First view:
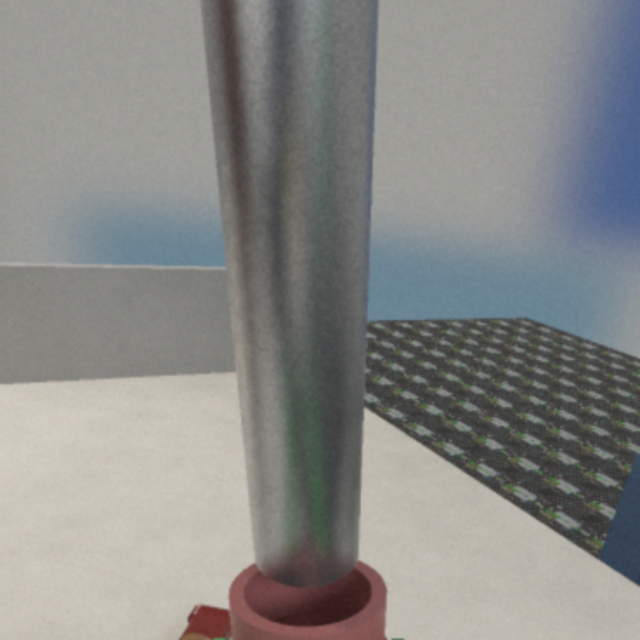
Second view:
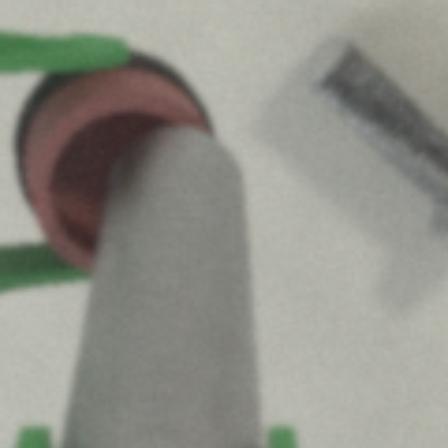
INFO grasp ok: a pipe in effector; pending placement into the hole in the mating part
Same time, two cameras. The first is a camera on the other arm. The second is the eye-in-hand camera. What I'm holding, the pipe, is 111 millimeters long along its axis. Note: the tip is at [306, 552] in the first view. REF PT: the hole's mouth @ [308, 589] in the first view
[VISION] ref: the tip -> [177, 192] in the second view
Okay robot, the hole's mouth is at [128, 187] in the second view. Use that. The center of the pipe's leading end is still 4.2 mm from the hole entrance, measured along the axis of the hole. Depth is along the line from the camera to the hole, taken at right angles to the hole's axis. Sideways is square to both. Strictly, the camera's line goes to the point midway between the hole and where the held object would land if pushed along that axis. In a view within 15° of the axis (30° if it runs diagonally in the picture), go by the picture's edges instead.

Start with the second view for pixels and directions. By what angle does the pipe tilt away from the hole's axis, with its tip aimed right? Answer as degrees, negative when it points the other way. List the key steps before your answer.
Tip at [177, 192]
50 mm back along its center line: [170, 318]
If it were straight, that would be at [237, 316]
The difference has a component of 62.5 px left
At about 7.98 px/mm, that's 62.5 / 7.98 = 7.8 mm
Its back end leans asin(7.8 / 50) = 9° that way, so its tip points right
Final answer: 9
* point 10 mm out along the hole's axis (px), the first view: [307, 544]
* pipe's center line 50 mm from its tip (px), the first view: [298, 296]
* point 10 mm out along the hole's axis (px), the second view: [136, 208]
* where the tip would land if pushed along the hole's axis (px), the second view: [173, 183]
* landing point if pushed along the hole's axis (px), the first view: [307, 570]

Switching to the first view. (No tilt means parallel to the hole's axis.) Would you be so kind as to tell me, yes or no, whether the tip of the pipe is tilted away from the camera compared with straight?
Yes

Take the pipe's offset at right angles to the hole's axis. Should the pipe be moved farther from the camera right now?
No

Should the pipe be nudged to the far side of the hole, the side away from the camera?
No
